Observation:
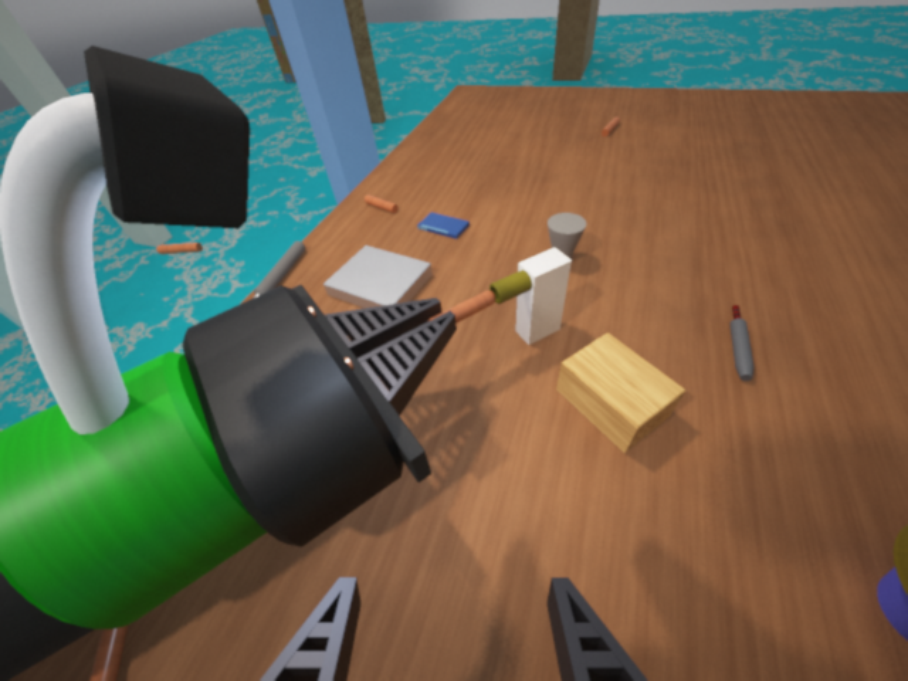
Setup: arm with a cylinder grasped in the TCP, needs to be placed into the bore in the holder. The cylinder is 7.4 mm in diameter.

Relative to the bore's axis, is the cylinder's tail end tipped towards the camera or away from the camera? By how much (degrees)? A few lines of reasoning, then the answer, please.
Leading end at (494, 295)
20 mm back along its center line: (460, 312)
If it were straight, that would be at (458, 311)
The difference has a component of 0.9 px towards the camera
At about 0.65 px/mm, that's 0.9 / 0.65 = 1.4 mm
Its tail end leans asin(1.4 / 20) = 4° that way, so its leading end points away from the camera
=> Towards, 4 degrees
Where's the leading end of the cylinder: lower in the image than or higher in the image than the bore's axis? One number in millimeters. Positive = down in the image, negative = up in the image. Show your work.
Leading end at (494, 295), bore at (494, 294)
Gap along the axis ≈ 0.2 mm
Pushed straight in, it lands at (494, 295)
Its miss has a component of 0.9 px down in the image
Scale that way ≈ 2.06 px/mm
Offset = 0.9 / 2.06 = 0.4 mm
=> 0.4
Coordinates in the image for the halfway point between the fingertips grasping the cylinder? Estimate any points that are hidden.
(446, 313)
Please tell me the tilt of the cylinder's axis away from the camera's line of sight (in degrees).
63 degrees
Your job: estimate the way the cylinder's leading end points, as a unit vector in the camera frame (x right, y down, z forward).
[0.83, -0.44, 0.33]
